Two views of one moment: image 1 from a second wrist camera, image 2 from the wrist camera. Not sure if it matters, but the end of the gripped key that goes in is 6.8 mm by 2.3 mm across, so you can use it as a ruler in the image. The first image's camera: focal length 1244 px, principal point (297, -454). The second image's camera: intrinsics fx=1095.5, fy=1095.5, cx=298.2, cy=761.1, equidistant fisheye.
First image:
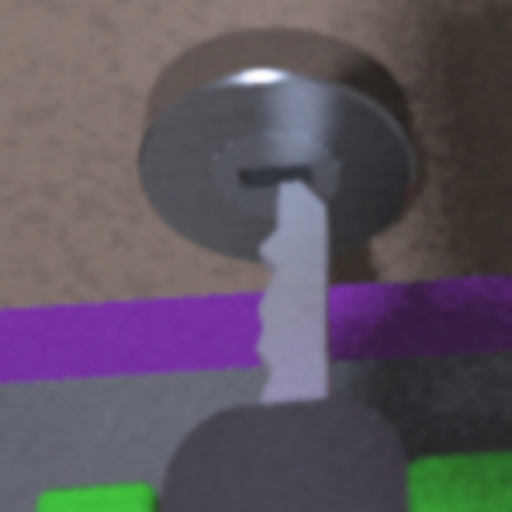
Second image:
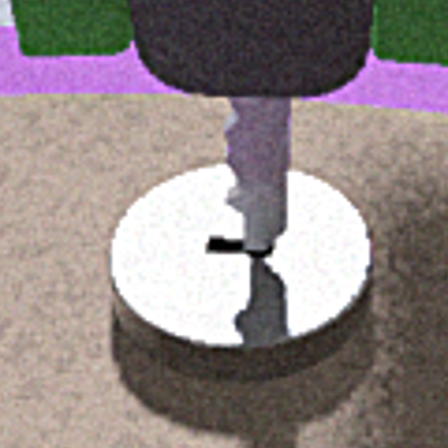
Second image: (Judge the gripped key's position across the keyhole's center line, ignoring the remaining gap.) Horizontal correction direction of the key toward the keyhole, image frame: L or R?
L

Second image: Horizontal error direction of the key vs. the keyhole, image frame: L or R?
R

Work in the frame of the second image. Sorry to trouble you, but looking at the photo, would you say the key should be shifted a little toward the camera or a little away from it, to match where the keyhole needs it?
away

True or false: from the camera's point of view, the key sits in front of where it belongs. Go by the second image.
True

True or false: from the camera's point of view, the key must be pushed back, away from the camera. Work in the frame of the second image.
True
